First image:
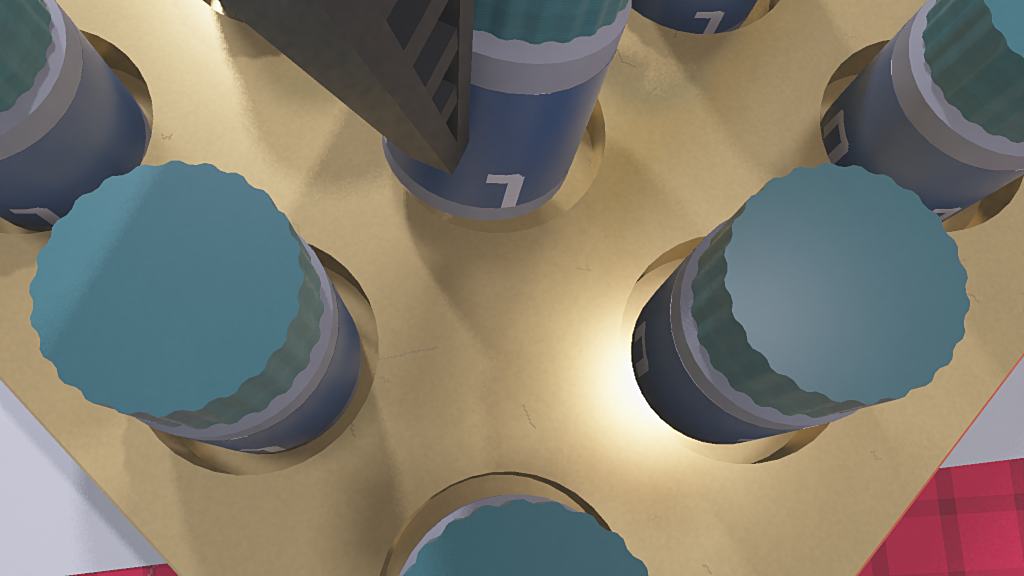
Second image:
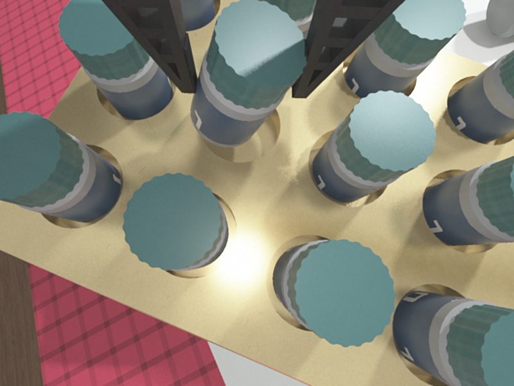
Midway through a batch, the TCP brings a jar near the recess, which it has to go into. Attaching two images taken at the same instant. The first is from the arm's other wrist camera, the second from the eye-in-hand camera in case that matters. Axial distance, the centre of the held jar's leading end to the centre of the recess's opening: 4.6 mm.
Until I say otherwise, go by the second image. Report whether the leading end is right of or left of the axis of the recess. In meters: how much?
left, 0.0066 m
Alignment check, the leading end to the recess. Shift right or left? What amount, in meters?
right, 0.0066 m
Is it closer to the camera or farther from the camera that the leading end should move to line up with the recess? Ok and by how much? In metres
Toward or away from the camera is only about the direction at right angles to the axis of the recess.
closer, 0.0010 m
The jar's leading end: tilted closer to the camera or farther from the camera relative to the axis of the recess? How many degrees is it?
farther, 2°
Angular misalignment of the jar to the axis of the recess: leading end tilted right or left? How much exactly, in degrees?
left, 16°
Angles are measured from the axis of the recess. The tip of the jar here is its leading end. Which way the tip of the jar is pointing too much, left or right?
It points too much to the left.
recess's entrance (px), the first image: (496, 128)
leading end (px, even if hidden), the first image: (475, 151)
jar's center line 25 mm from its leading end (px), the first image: (506, 11)
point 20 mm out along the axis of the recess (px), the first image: (503, 55)
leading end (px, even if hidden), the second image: (223, 117)
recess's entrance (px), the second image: (240, 124)
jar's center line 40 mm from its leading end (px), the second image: (258, 52)
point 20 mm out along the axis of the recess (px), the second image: (240, 97)
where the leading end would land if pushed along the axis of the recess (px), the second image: (224, 122)
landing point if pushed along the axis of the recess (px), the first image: (475, 164)
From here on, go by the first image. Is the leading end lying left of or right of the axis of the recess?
left
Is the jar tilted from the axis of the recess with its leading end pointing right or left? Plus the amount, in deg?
left, 6°
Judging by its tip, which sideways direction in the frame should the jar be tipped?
Right
